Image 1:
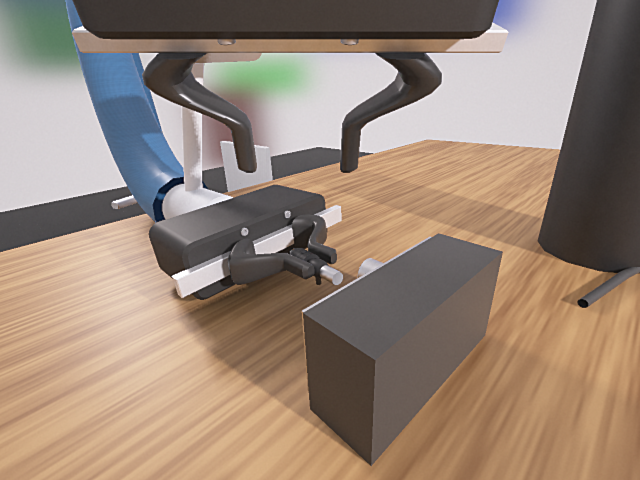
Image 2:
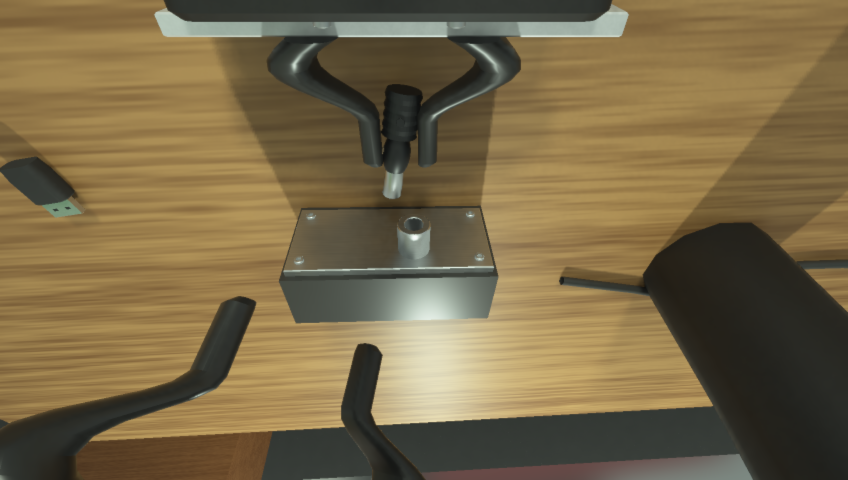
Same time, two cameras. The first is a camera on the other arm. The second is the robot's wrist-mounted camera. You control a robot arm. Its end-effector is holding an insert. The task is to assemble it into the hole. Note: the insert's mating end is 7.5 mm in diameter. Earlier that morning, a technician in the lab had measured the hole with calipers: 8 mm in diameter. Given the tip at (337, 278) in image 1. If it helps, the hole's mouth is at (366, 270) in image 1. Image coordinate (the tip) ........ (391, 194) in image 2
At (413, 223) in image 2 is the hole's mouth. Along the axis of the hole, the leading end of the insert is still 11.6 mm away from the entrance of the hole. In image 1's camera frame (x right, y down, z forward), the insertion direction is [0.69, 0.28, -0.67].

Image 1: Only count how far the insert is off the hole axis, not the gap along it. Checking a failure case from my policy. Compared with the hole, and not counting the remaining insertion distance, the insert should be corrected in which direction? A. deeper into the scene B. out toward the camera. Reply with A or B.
A
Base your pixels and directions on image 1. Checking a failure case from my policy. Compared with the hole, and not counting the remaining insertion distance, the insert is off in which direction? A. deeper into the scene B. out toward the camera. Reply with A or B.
B
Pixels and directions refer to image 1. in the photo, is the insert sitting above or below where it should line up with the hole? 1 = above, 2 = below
2
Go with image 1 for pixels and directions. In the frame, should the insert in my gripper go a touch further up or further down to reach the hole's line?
up
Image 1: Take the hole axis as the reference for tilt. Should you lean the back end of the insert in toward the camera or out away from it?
toward
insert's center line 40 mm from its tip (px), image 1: (298, 257)
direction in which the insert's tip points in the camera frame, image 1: [0.57, 0.24, -0.79]
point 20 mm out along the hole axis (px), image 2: (414, 184)
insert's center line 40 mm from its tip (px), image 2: (404, 93)
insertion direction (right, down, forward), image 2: [-0.02, 0.72, 0.70]
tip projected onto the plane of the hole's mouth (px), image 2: (392, 215)
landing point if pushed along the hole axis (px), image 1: (354, 286)
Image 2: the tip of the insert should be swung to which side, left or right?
right
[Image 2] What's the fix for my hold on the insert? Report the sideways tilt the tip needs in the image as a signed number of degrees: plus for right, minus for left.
8°
